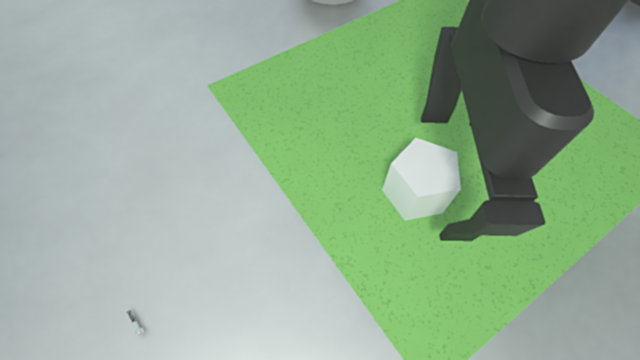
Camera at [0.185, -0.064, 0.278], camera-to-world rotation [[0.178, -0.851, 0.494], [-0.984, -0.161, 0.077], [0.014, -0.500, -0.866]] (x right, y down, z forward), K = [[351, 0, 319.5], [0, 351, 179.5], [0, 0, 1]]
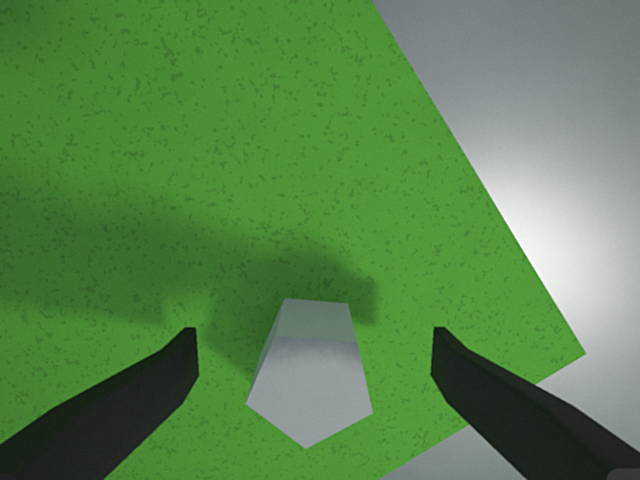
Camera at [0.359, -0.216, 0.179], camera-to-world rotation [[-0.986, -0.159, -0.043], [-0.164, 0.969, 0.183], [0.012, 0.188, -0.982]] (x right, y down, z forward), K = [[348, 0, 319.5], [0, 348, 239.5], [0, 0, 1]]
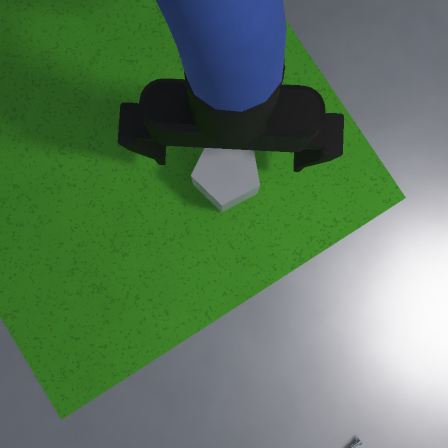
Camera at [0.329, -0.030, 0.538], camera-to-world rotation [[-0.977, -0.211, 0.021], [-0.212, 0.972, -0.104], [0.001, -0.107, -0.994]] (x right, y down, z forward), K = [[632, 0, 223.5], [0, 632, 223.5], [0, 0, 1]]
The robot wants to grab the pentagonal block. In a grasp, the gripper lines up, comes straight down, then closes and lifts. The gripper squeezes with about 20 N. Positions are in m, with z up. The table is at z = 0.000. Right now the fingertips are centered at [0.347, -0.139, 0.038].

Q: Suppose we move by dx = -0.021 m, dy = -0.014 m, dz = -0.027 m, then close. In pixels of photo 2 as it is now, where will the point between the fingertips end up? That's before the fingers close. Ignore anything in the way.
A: [360, 307]

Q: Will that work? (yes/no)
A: no
